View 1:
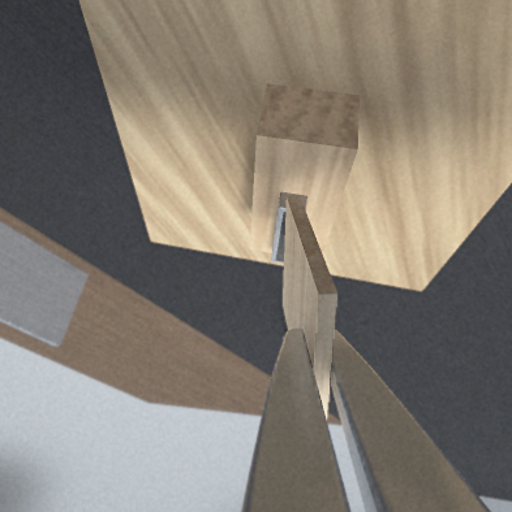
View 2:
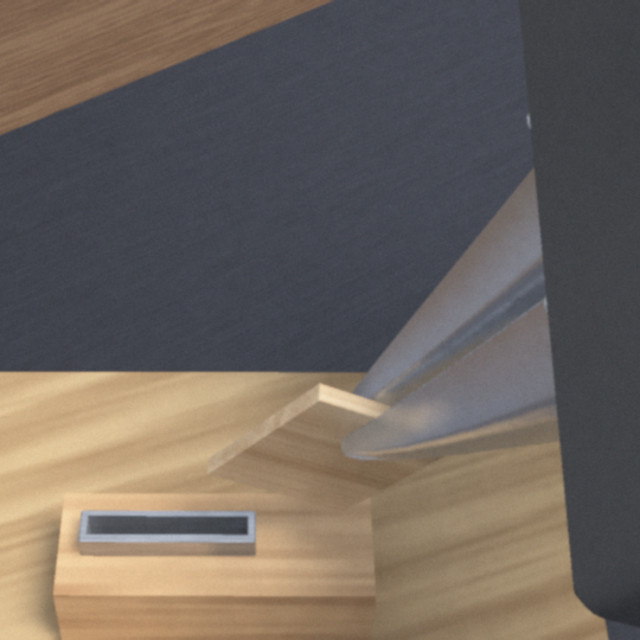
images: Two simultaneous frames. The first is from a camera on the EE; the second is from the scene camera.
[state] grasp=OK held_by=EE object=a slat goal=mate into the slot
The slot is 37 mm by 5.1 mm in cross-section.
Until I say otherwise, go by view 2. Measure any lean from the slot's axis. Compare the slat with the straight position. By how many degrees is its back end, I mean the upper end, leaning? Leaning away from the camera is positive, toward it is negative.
-14.9°

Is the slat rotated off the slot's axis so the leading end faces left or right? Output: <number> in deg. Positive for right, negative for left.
-31.6

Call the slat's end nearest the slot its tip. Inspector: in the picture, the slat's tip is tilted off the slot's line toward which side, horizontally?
Left

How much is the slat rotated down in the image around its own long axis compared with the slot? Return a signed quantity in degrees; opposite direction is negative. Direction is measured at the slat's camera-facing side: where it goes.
2.6

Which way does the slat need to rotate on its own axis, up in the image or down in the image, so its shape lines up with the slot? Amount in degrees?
2.6° up

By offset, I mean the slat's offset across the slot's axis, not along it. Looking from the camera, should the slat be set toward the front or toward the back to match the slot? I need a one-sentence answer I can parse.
It should be set toward the back.
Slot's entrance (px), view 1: (286, 239)
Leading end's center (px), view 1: (290, 251)
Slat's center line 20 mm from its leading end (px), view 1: (302, 295)
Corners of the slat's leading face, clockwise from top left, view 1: (286, 196), (299, 195), (294, 303), (282, 303)
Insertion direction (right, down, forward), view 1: [0.21, -0.77, 0.60]
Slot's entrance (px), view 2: (167, 525)
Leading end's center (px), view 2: (277, 486)
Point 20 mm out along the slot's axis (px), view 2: (163, 472)
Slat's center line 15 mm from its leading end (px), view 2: (315, 462)
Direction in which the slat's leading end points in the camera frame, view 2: [-0.53, 0.41, 0.74]
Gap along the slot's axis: 16.6 mm
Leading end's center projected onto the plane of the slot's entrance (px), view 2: (276, 529)
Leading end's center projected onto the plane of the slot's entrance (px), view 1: (296, 202)
